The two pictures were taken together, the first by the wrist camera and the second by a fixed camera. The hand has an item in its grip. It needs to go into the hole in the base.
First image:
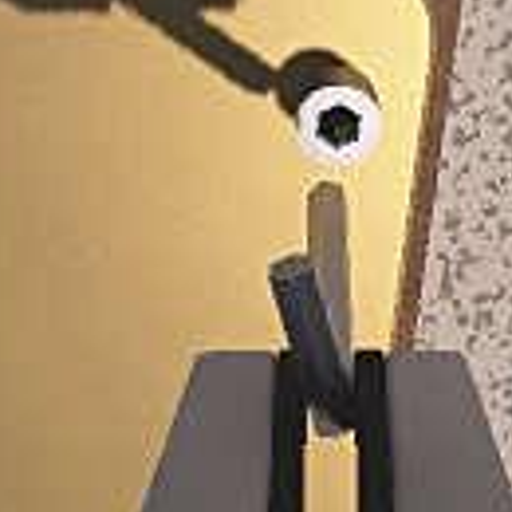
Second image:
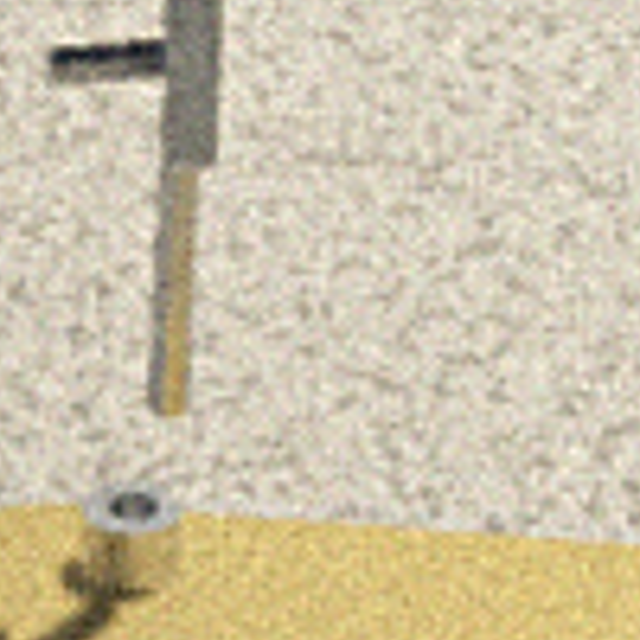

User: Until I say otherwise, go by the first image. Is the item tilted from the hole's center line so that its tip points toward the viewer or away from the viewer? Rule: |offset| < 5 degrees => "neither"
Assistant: neither

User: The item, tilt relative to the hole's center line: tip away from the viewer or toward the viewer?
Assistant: Toward

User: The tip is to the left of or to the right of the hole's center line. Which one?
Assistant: Left

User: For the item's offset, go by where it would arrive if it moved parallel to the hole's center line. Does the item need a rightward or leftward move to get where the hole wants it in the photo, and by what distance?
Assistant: Rightward, 1.3 mm

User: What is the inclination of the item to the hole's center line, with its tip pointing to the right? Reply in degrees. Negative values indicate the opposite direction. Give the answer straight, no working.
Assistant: 0

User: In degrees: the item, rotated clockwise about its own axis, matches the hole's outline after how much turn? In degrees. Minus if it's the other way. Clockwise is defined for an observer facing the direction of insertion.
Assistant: 21

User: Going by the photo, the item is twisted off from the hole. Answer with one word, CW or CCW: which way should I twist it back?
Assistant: CW

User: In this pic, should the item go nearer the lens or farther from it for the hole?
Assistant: Nearer

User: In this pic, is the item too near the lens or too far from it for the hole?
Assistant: Too far
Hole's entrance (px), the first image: (338, 126)
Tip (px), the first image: (327, 196)
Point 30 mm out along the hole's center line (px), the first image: (344, 264)
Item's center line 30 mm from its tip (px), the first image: (330, 372)
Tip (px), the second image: (168, 410)
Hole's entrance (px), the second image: (132, 506)
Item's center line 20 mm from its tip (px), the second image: (178, 203)
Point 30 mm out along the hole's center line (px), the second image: (133, 197)
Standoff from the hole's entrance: 1.02 cm
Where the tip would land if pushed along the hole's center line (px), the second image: (167, 513)
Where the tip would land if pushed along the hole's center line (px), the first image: (326, 153)

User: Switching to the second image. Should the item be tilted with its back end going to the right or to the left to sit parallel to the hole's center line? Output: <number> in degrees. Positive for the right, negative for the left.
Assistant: -2

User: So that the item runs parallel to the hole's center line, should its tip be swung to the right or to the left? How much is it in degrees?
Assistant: Right, 2 degrees

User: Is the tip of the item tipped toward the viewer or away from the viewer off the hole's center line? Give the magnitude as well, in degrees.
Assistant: 0 degrees
